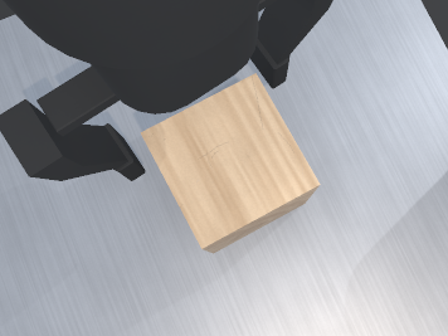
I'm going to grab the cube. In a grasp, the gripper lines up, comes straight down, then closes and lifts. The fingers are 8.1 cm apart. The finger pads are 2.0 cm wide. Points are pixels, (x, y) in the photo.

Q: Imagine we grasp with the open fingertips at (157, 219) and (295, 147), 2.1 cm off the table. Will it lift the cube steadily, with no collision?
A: Yes
